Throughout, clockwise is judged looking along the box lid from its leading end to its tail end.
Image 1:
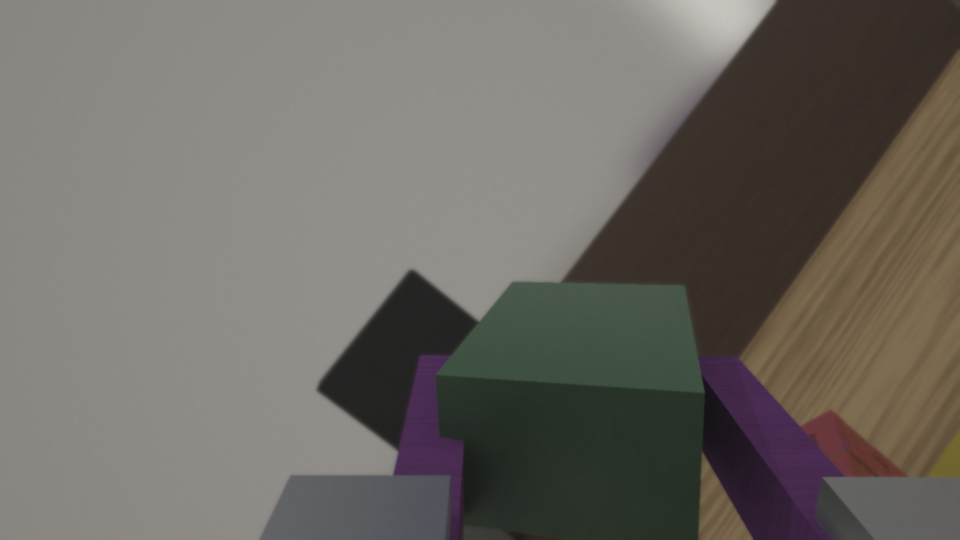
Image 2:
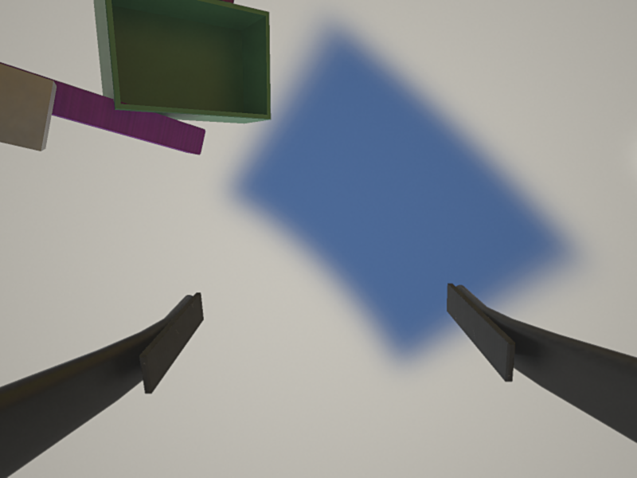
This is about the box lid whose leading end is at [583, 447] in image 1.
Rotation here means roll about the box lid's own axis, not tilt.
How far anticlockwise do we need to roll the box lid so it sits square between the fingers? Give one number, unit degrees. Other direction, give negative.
-15
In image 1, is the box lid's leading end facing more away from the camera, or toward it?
Away
